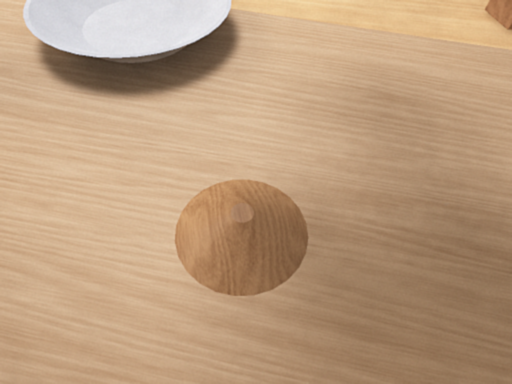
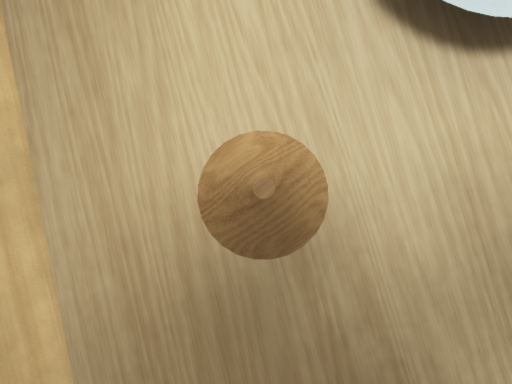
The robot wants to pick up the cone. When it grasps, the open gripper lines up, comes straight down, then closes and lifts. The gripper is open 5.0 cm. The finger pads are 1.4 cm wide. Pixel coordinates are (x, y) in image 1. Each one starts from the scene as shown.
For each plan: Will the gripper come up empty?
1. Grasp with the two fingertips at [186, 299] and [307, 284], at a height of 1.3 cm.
Yes.
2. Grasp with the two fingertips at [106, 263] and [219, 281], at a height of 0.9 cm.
Yes.
